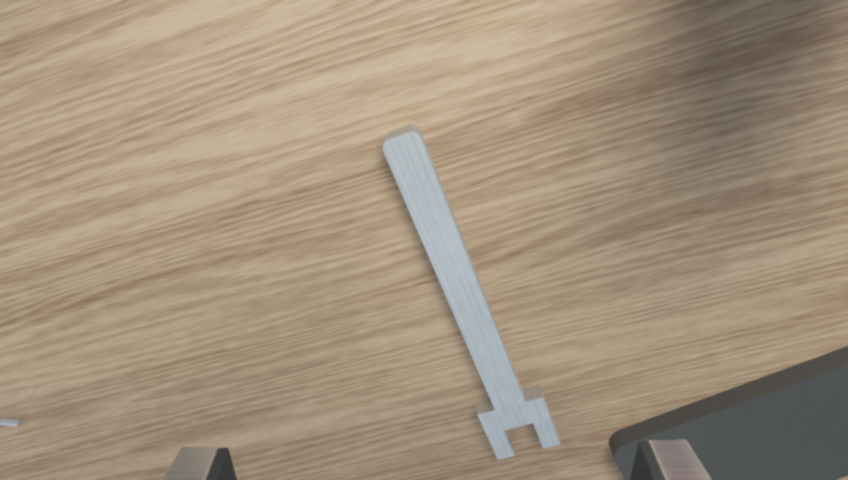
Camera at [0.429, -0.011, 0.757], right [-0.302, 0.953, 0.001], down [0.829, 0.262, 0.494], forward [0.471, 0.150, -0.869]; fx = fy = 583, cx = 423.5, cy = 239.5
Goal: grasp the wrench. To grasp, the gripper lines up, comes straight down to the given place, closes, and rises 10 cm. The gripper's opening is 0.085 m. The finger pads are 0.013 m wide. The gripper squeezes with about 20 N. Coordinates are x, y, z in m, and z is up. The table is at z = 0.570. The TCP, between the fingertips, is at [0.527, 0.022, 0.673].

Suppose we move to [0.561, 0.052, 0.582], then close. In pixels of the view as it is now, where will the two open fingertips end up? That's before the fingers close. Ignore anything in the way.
[366, 343] and [587, 339]

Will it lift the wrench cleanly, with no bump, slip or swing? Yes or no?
No

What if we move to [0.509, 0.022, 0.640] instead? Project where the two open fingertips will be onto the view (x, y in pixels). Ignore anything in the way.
[283, 308] and [625, 303]
